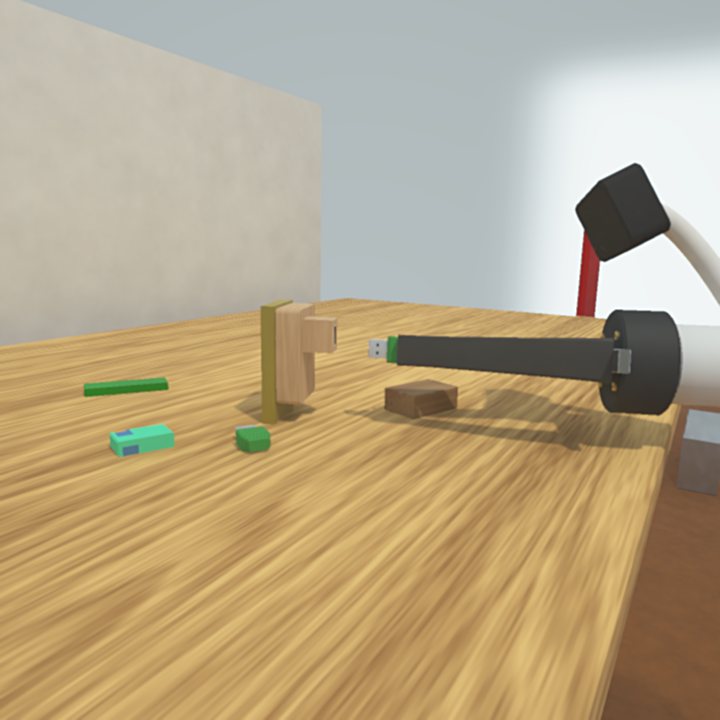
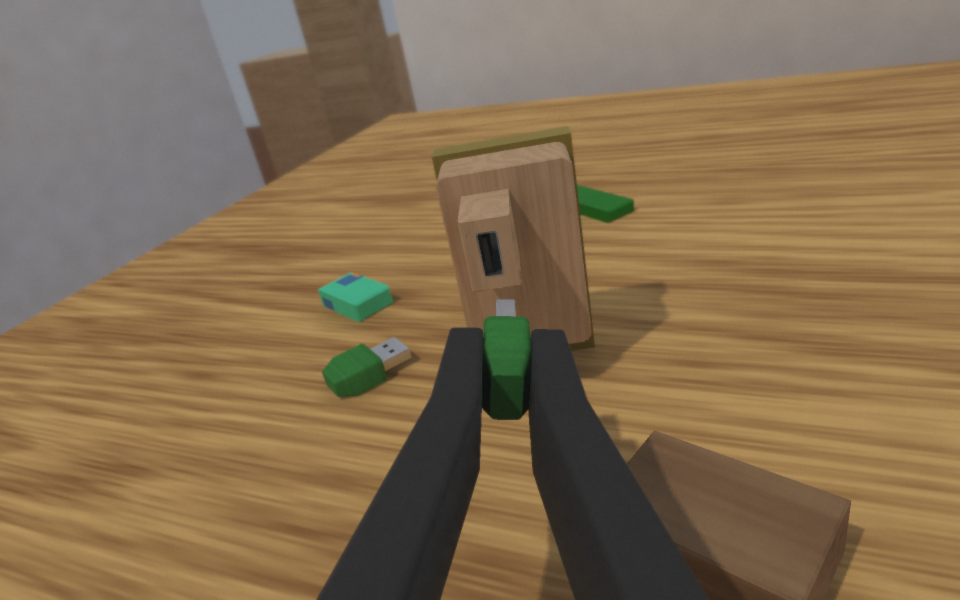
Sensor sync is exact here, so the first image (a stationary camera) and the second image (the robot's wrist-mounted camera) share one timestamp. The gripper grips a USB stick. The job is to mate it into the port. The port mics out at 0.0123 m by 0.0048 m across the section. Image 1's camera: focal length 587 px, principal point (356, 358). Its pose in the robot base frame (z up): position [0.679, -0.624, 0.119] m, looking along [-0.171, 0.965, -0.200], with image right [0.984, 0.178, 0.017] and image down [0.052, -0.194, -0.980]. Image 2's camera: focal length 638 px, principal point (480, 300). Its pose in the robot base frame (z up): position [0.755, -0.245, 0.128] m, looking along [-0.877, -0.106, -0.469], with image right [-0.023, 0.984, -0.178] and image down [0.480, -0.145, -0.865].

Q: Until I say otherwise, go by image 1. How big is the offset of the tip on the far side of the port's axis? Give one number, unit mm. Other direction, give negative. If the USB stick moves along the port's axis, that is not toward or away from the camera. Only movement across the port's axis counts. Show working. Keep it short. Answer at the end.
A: Image 1: tip at (369, 348), port at (335, 335)
Image 2: tip at (505, 320), port at (490, 254)
Let g be the gap along the axis, d the offset away from image 1's camera, and s the offset downward in image 1
s ≈ 7.4 mm
In image 1 it looks 22.4 mm out along the axis: 0.98 g + 0.21 d = 22.4
In image 2 it looks 3.9 mm across the axis (right is positive): 1.0 d + 0.01 s = 3.9
Solving: g = 22.0 mm, d = 3.8 mm
Answer: 3.8
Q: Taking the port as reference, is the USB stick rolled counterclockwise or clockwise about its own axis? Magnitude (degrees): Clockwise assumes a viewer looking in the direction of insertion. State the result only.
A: 11 degrees clockwise
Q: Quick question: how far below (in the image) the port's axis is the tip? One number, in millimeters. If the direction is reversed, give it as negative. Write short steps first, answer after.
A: Tip at (369, 348), port at (335, 335)
Gap along the axis ≈ 22.1 mm
Pushed straight in, it lands at (335, 346)
Its miss has a component of 11.4 px down in the image
Scale that way ≈ 1.55 px/mm
Offset = 11.4 / 1.55 = 7.4 mm
Answer: 7.4
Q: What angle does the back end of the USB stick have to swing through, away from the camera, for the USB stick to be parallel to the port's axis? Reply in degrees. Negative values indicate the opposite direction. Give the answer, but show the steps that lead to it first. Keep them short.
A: If it were straight, the USB stick would be seen about 81° from end-on
It's seen about 81° from end-on
Its back end leans 81 - 81 = 0°
Answer: 0
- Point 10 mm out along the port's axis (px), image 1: (350, 336)
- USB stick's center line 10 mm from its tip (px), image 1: (384, 349)
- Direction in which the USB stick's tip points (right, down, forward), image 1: [-0.98, -0.05, 0.17]
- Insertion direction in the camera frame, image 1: [-0.98, -0.05, 0.17]
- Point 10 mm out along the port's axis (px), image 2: (489, 271)
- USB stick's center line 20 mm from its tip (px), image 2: (506, 368)
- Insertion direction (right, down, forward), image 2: [0.02, -0.48, 0.88]
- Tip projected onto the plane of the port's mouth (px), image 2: (504, 279)
